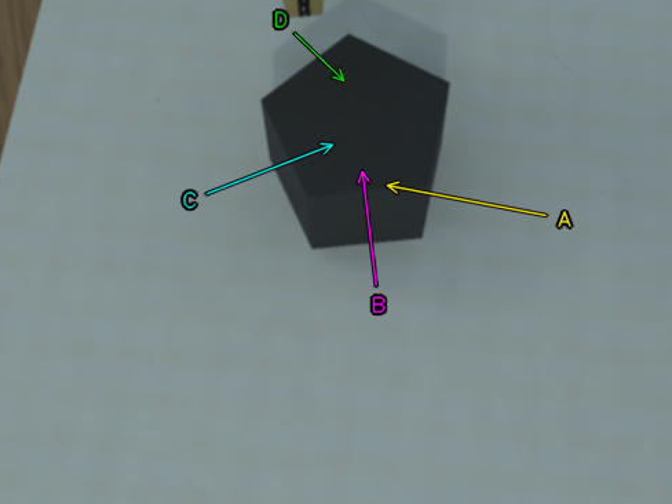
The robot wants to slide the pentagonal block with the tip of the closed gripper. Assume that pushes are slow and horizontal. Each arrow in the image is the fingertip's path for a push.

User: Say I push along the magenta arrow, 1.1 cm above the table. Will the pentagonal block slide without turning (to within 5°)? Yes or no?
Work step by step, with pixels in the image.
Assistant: The push goes from [376, 285] to [362, 171].
In the image, it goes mostly up.
The center of mass is at [359, 148]. Projected to the push's height, it's at [359, 162].
The push's line passes through the center of mass.
Pushing up, through the center of mass, slides it with almost no turn.
Answer: Yes
